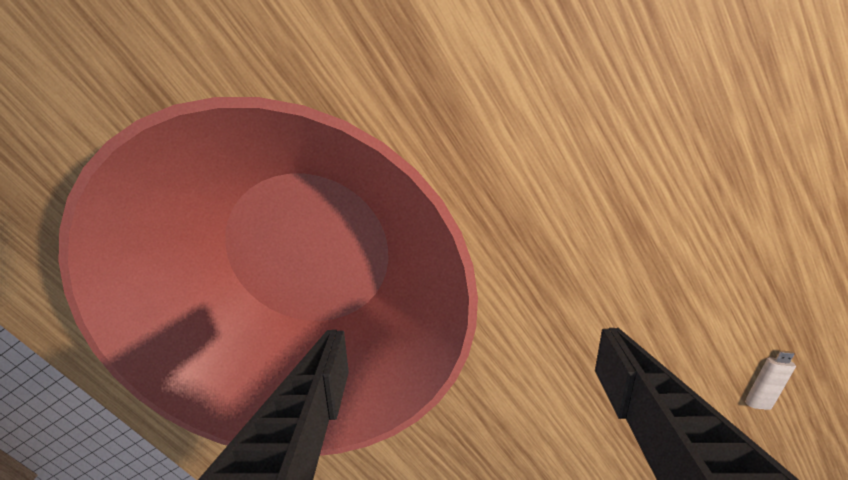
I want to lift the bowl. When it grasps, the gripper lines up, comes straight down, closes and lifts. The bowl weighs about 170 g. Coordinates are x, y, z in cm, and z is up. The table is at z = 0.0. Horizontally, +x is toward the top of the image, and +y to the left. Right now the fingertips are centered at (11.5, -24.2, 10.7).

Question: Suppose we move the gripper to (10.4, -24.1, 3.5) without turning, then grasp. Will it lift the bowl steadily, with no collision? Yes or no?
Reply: No
